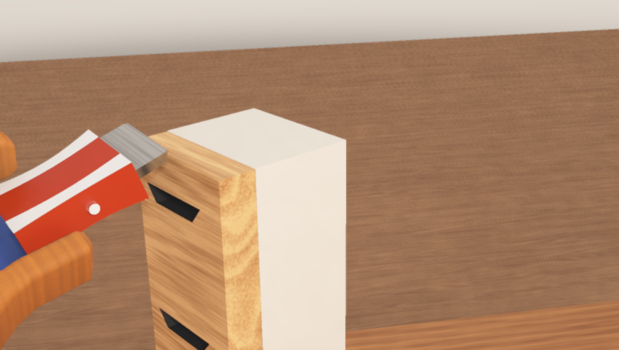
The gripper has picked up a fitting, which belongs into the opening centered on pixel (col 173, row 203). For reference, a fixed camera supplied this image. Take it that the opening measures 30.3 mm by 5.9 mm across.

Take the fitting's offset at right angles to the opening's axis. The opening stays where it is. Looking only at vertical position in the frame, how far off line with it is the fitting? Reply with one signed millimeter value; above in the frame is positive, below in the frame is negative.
+19.6 mm

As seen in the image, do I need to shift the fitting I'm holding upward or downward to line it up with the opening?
downward

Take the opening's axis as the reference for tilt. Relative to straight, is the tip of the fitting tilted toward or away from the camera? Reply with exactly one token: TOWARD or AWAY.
TOWARD

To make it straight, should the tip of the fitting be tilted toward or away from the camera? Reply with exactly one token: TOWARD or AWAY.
AWAY

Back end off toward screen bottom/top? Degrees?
Toward screen bottom, 15.1°

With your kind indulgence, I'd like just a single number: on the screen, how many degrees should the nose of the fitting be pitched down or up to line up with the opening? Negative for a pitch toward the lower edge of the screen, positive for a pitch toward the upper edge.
-15.1°

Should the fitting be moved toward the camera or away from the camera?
away from the camera
